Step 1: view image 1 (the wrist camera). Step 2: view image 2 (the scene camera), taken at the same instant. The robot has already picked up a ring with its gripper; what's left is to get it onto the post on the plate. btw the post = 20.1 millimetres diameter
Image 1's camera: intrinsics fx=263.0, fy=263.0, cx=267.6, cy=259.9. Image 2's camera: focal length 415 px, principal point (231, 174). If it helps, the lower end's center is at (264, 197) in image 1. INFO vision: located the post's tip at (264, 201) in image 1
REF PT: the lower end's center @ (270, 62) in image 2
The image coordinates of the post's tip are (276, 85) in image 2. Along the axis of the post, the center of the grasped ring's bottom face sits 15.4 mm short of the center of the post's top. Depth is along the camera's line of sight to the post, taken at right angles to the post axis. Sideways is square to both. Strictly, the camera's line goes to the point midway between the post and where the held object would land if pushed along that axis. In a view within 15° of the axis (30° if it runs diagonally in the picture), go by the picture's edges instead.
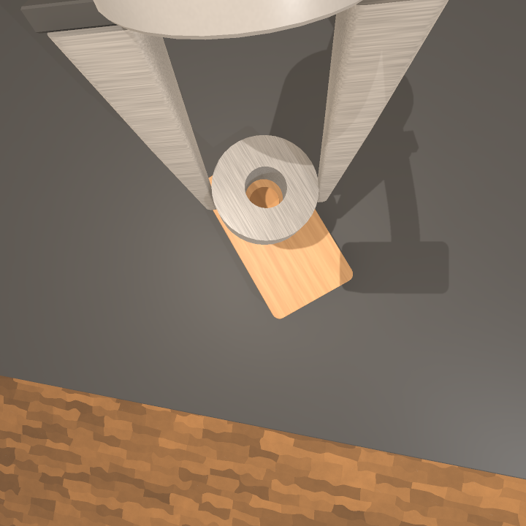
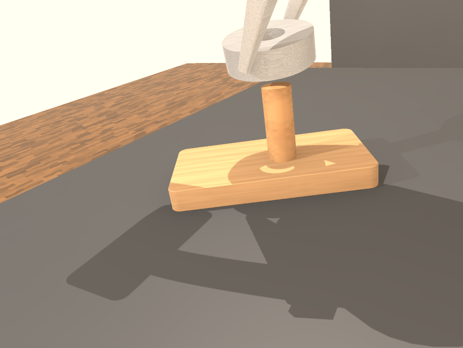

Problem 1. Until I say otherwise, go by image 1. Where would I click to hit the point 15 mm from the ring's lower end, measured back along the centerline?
(265, 189)
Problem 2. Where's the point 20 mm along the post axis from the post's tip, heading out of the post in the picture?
(259, 193)
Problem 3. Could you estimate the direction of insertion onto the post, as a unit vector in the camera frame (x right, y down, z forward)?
[0.11, 0.02, 0.99]
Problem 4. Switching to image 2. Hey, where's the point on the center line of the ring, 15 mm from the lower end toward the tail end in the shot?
(267, 40)
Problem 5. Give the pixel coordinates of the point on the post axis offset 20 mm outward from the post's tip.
(273, 54)
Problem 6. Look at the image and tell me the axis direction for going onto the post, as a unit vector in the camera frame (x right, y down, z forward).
[0.14, 0.90, 0.41]
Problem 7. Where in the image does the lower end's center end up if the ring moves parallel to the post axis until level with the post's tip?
(273, 86)
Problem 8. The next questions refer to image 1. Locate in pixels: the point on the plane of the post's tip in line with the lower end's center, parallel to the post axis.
(267, 203)
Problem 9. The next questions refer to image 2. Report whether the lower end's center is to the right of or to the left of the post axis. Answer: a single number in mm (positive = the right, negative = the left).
-1.9
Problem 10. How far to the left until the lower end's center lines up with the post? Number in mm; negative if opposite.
-1.9
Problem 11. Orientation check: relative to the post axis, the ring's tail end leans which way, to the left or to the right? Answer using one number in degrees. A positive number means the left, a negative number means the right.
2
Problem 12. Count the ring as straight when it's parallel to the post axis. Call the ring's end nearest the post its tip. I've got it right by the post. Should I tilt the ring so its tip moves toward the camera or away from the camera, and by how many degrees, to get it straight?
Tip toward the camera, 11°
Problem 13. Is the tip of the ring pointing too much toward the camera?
No
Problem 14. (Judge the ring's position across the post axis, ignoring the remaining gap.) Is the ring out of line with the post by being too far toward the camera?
Yes
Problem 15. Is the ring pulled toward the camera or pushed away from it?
pulled
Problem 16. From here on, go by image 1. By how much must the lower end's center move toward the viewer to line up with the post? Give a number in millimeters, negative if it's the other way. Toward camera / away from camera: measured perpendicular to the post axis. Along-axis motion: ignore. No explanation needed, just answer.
-1.9
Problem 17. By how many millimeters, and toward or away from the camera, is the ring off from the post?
1.9 mm toward the camera.
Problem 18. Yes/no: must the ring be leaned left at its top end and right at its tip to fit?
yes
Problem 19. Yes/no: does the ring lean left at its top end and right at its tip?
no
